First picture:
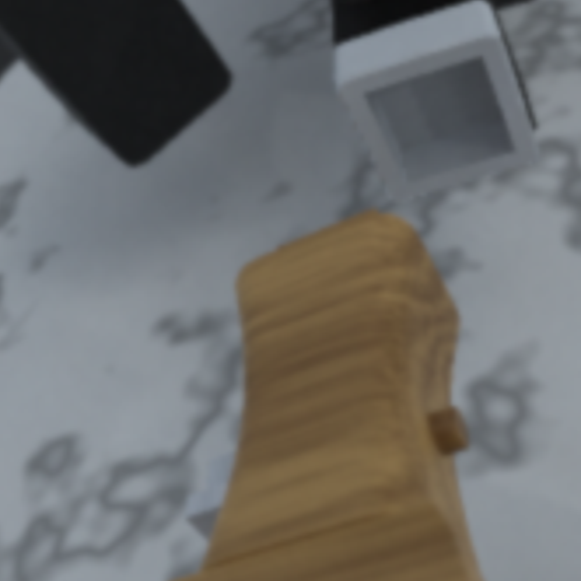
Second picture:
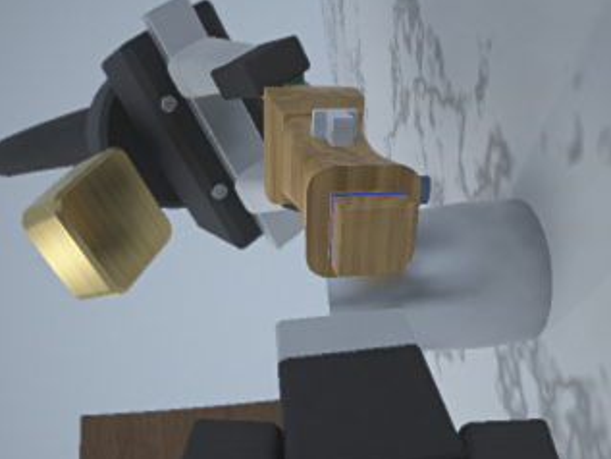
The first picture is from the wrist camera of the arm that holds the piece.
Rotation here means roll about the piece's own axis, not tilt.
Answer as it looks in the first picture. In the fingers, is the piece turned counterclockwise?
Yes
